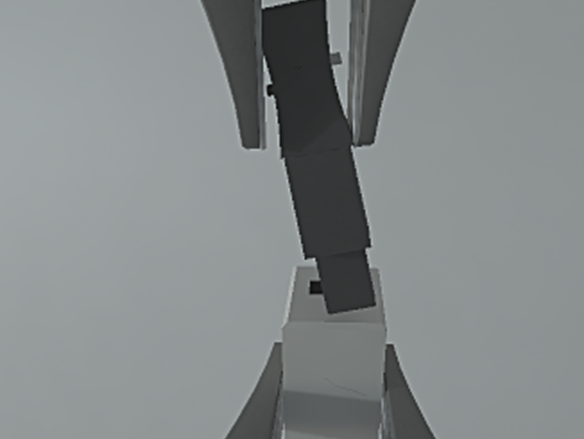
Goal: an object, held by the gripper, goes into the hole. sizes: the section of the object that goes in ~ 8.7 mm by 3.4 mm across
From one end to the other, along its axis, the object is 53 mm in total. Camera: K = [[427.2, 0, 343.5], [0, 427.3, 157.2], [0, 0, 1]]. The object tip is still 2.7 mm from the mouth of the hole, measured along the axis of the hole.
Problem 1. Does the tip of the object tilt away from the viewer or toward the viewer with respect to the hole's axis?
Toward
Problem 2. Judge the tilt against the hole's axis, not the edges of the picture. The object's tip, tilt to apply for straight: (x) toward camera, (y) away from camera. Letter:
y
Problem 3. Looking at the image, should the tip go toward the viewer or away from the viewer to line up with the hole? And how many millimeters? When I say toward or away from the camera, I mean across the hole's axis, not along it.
8.6 mm away
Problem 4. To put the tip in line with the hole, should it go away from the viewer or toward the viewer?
Away
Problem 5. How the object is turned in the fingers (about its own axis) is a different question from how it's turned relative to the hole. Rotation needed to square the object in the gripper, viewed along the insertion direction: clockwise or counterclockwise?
Counterclockwise
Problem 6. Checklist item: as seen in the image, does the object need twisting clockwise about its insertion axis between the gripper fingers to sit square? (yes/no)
No
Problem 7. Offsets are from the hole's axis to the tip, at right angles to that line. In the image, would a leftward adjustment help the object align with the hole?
Yes
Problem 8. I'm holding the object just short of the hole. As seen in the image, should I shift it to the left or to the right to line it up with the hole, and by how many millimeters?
To the left, 3.5 mm
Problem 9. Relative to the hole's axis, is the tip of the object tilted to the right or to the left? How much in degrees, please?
13° right
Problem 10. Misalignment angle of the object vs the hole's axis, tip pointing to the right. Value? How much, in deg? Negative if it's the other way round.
13
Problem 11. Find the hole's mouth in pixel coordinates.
[334, 287]
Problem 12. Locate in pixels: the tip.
[352, 305]
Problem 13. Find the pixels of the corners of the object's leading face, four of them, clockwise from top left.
[329, 305], [374, 297], [375, 306], [329, 314]
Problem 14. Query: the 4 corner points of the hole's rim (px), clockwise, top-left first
[310, 280], [358, 281], [359, 295], [308, 294]
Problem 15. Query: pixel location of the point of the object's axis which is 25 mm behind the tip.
[323, 172]
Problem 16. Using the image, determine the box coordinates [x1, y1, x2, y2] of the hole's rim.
[308, 280, 359, 295]
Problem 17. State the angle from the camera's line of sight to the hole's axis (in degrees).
53
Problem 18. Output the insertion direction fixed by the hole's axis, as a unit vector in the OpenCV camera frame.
[-0.03, 0.94, 0.34]
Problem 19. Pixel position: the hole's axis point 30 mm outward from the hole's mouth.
[337, 146]
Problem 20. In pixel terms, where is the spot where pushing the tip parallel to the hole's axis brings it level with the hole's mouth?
[351, 318]
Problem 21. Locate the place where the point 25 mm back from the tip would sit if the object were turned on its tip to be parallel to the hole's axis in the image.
[357, 177]
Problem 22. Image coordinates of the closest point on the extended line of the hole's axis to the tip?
[334, 276]
